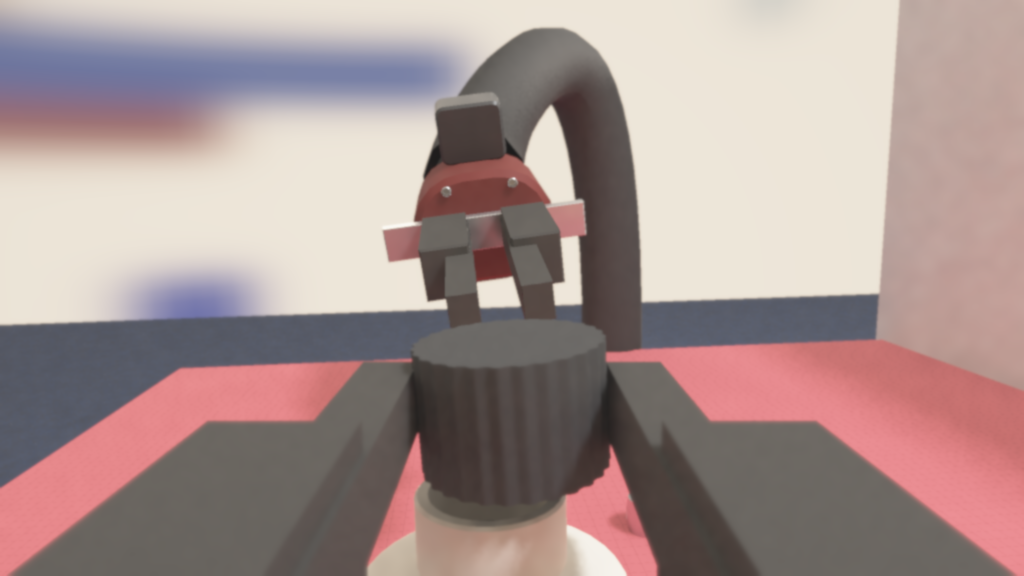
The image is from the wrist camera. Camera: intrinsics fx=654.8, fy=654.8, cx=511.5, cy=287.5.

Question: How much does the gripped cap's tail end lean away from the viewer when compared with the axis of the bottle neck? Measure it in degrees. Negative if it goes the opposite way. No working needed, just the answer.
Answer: 0
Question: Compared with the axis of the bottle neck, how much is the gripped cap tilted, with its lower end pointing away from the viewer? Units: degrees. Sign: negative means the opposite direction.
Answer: 0
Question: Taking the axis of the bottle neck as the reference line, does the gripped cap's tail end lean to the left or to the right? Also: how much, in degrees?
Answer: 3° left
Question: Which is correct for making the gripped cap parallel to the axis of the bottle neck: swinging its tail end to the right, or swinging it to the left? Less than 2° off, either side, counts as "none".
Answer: Right
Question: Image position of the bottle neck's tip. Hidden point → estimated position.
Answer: (490, 489)
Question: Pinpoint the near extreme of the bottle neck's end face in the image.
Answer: (489, 526)
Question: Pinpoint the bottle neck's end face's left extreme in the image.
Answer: (417, 491)
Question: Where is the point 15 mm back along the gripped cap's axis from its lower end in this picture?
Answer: (511, 393)
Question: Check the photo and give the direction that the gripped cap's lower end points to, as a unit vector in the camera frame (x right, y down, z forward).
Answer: [0.07, 0.98, 0.16]
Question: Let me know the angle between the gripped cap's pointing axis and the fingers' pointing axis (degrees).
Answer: 90
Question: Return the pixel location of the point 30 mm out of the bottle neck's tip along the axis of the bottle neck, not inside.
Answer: (486, 354)
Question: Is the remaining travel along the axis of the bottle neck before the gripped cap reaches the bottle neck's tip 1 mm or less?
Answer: No
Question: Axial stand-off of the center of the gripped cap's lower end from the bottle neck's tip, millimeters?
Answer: 7 mm
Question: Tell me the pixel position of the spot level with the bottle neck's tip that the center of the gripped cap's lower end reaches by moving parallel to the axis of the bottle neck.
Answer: (516, 488)
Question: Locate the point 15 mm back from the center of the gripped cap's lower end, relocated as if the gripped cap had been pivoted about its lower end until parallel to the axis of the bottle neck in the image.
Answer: (514, 392)
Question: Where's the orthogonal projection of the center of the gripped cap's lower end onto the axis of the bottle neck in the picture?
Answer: (489, 460)
